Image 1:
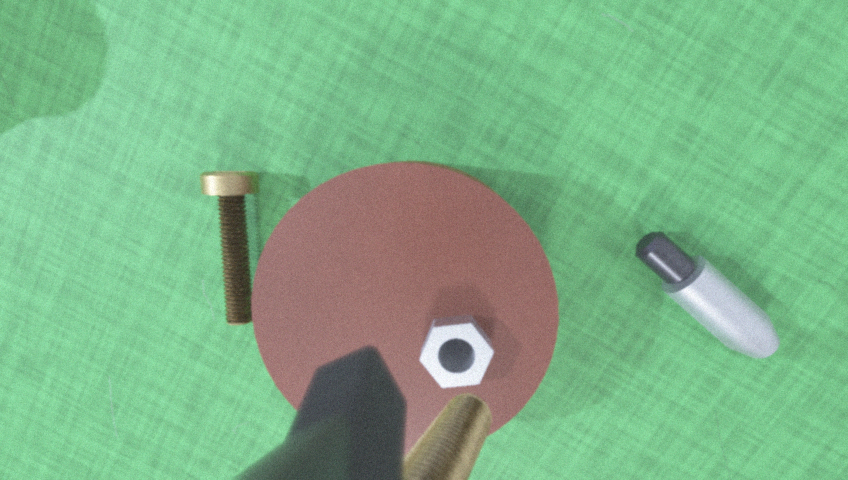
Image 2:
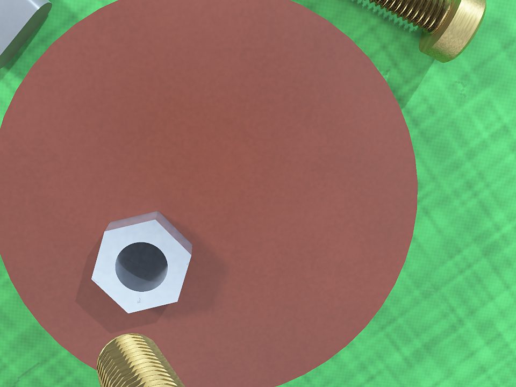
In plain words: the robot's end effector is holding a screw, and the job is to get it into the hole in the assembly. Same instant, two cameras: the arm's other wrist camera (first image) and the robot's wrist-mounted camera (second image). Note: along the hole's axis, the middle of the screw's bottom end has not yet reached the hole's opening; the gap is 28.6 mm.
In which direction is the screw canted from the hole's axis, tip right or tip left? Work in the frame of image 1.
Right
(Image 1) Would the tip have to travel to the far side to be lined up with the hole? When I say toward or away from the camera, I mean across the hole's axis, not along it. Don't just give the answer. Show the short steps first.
Image 1: tip at [468, 416], hole at [456, 356]
Image 2: tip at [128, 363], hole at [141, 267]
Let g be the gap along the axis, d the offset away from image 1's camera, and s the offset to the right in image 1
s ≈ 2.0 mm
In image 1 it looks 9.7 mm out along the axis: 0.41 g + 0.91 d - 0.02 s = 9.7
In image 2 it looks 2.1 mm across the axis (right is positive): -1.0 d - 0.07 s = 2.1
Solving: g = 28.7 mm, d = -2.2 mm
So: Yes
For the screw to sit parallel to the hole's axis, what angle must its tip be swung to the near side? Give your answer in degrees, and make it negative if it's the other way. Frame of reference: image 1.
+13
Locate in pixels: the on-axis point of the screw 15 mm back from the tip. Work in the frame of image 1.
[446, 453]
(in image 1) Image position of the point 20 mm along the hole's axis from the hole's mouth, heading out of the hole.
[456, 401]
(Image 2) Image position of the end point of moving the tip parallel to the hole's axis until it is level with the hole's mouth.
[149, 282]
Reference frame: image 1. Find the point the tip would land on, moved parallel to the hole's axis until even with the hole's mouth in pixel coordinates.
[465, 346]
